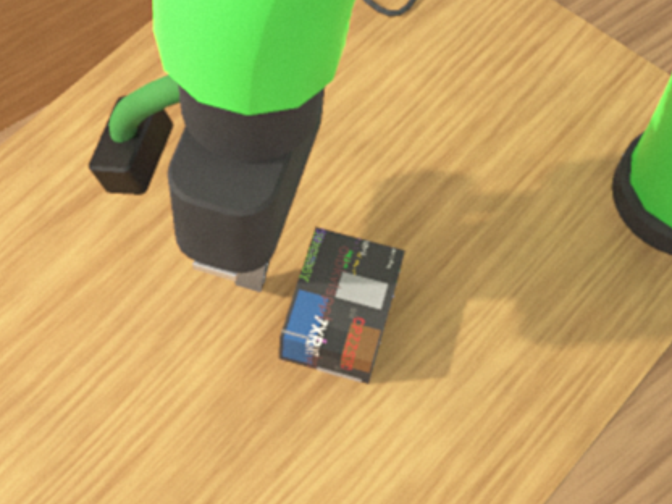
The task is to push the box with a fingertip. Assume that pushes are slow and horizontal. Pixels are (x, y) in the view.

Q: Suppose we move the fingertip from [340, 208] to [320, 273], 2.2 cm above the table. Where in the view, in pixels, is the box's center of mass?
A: [341, 304]

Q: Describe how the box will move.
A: It slides, and turns counterclockwise by about 10° (seen from above).
